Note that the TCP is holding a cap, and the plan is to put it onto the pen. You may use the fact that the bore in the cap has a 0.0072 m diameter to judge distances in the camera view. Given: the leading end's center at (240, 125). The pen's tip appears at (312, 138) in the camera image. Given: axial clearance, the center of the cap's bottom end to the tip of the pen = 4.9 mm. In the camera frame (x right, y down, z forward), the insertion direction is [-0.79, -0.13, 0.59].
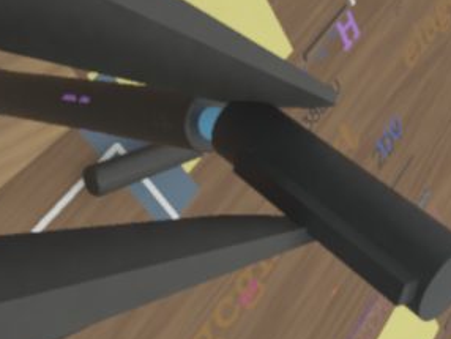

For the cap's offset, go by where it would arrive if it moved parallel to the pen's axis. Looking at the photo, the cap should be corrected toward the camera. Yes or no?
No
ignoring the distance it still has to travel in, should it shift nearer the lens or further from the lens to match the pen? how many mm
further from the lens, 23.1 mm
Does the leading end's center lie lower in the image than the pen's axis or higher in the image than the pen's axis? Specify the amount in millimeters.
higher, 0.3 mm
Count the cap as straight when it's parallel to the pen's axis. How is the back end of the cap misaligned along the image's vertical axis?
Tilted down
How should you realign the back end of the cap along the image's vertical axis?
Tilt it up
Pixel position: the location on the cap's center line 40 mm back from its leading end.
(437, 274)
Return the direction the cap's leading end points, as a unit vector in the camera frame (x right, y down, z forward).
[-0.70, -0.49, 0.53]
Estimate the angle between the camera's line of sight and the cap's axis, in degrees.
48°
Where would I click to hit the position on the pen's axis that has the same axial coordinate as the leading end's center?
(333, 141)
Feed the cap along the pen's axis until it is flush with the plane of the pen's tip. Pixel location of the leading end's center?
(218, 122)
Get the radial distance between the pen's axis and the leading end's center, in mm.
23.1 mm
